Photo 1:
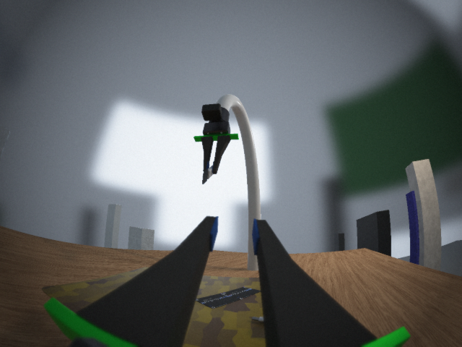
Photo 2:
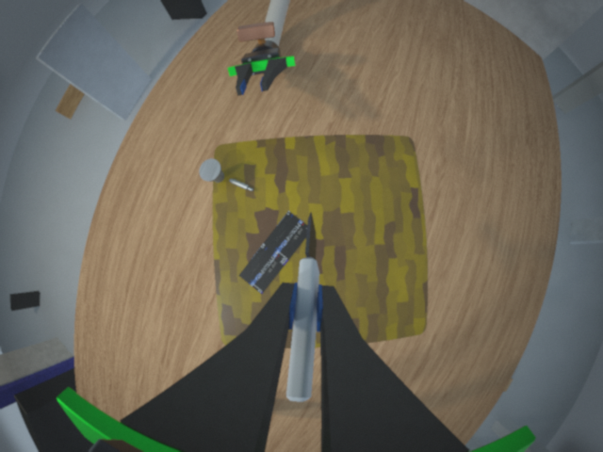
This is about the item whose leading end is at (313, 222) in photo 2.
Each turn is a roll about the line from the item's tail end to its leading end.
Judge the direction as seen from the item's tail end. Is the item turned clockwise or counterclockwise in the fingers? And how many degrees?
counterclockwise, 11°

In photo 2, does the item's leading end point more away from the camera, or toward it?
away
